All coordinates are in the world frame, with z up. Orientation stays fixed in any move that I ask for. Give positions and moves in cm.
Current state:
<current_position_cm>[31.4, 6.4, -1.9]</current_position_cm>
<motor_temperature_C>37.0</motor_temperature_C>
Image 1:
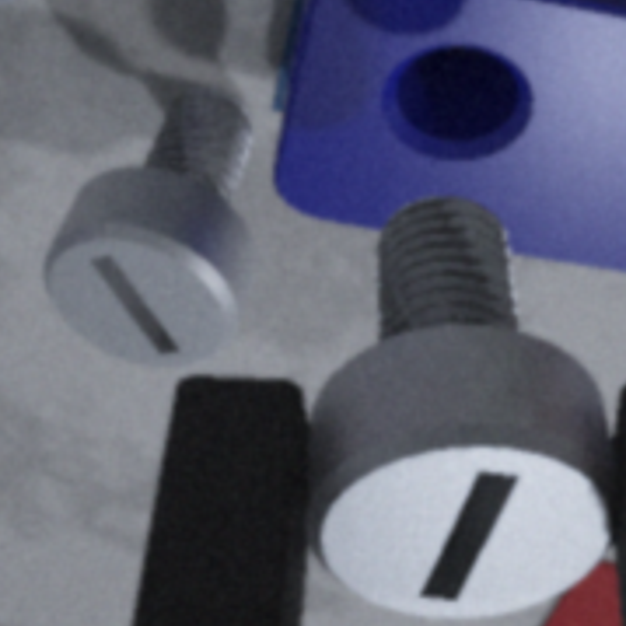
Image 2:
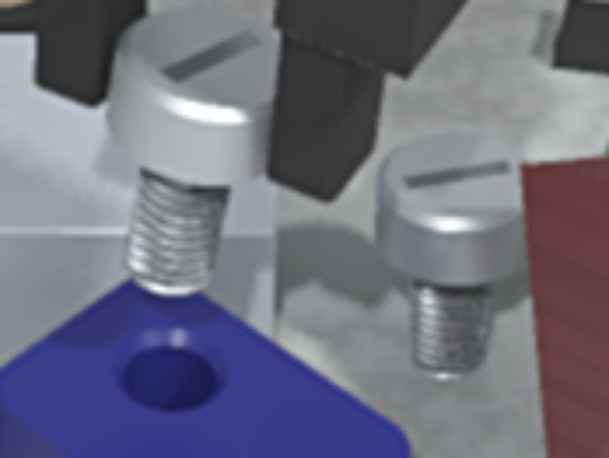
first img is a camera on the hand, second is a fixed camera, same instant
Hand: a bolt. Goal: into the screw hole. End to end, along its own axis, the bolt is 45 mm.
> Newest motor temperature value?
37.0 C
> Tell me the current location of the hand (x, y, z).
[31.4, 6.4, -1.9]
